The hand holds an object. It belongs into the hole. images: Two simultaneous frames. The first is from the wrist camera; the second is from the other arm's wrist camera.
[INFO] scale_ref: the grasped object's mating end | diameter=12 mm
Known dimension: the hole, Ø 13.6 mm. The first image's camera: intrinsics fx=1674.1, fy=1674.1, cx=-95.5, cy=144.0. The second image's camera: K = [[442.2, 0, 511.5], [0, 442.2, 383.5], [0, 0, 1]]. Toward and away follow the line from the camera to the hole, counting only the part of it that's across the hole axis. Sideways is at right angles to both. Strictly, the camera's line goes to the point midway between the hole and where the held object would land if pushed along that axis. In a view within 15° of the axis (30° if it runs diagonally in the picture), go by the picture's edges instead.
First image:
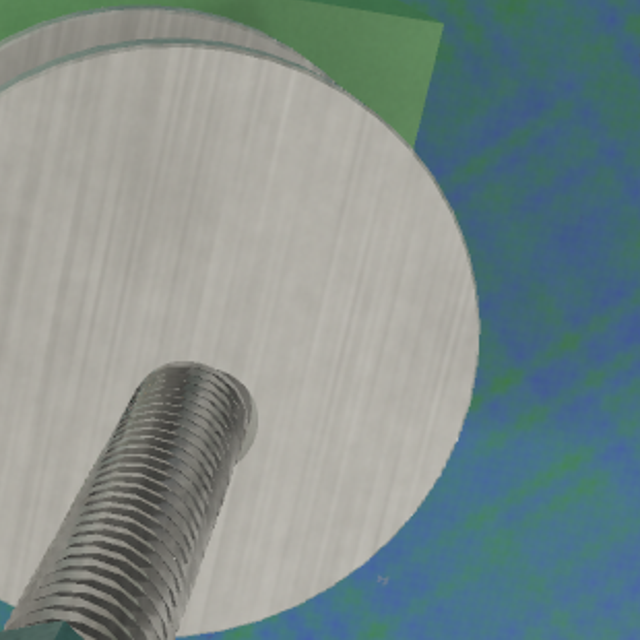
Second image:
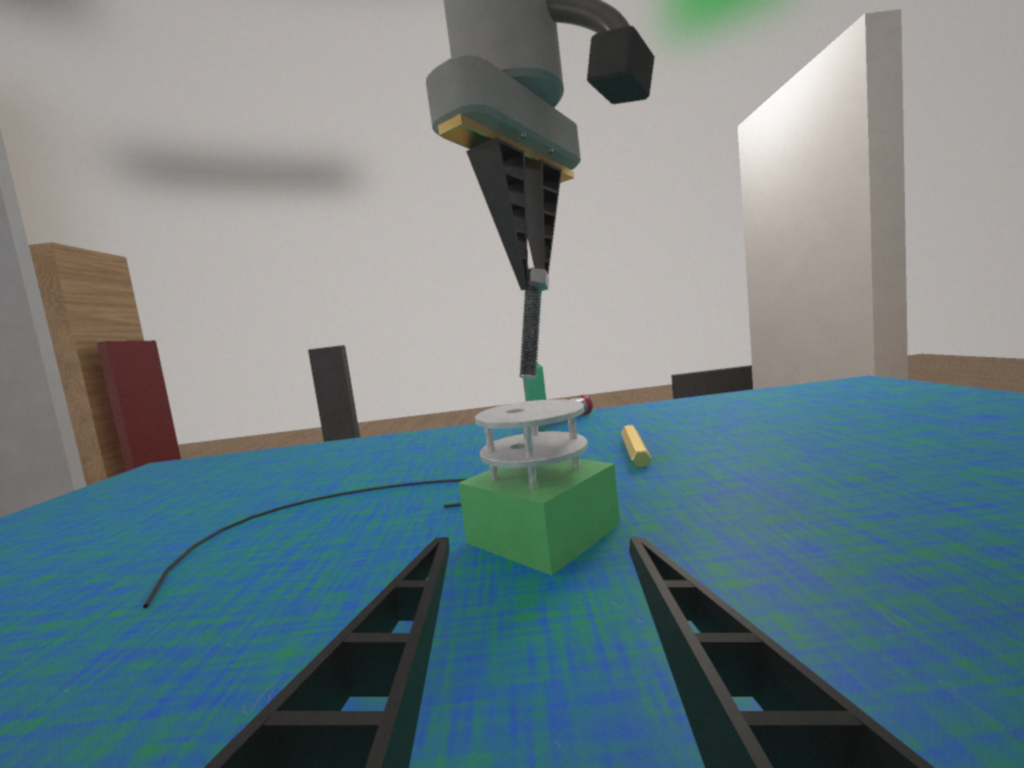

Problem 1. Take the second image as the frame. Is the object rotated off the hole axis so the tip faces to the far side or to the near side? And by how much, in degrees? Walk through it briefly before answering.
If it were straight, the object would be seen about 84° from end-on
It's seen about 100° from end-on
Its tail end leans 100 - 84 = 16° to the far side, so its tip points to the near side
So: 16 deg to the near side

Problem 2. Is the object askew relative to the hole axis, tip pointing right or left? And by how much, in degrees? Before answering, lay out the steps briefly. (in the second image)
Tip at (527, 377)
50 mm back along its center line: (532, 304)
If it were straight, that would be at (518, 300)
The difference has a component of 13.8 px right
At about 1.53 px/mm, that's 13.8 / 1.53 = 9.0 mm
Its tail end leans asin(9.0 / 50) = 10° that way, so its tip points left
So: 10 deg left

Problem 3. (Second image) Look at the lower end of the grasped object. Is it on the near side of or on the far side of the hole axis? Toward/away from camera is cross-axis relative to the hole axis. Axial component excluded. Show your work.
The second image: tip at (527, 377), hole at (514, 411)
The first image: tip at (189, 414), hole at (198, 423)
Let g be the gap along the axis, d the offset away from the second image's camera, and s the offset to the right in the second image
s ≈ 11.1 mm
In the second image it looks 20.6 mm out along the axis: 0.98 g + 0.18 d = 20.6
In the first image it looks -0.5 mm across the axis (right is positive): -0.98 d - 0.18 s = -0.5
Solving: g = 21.3 mm, d = -1.5 mm
So: Near side
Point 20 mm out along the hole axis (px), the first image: (232, 500)
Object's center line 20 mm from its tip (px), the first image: (152, 496)
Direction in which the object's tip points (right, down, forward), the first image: [0.32, -0.22, 0.92]
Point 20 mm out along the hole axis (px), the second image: (511, 381)
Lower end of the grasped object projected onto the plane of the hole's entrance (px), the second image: (531, 409)
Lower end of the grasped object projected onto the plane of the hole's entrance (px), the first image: (158, 340)

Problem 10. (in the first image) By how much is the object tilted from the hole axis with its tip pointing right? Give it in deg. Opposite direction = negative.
17

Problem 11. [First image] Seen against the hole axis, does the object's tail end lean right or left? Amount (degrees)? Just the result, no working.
17 deg left
